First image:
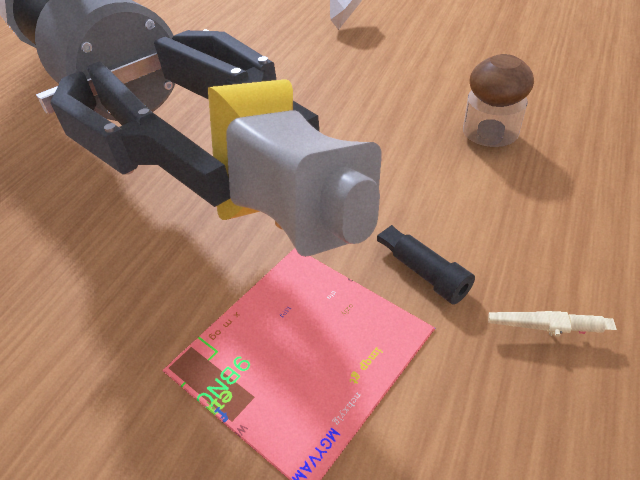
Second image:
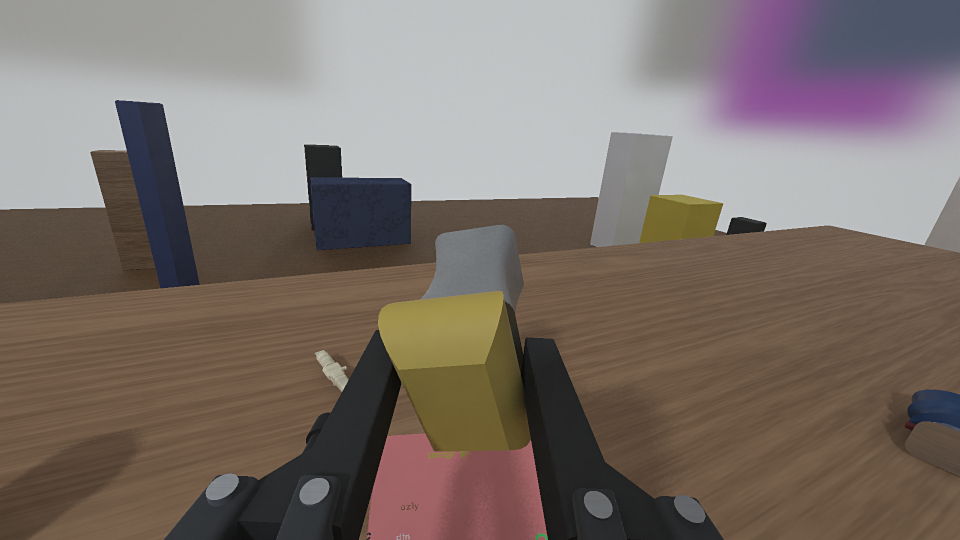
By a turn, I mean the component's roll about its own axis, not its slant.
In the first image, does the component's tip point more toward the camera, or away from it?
Toward
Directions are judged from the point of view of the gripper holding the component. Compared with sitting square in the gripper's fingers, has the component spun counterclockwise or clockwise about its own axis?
Counterclockwise
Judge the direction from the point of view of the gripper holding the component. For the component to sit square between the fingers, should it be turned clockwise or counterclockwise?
Clockwise
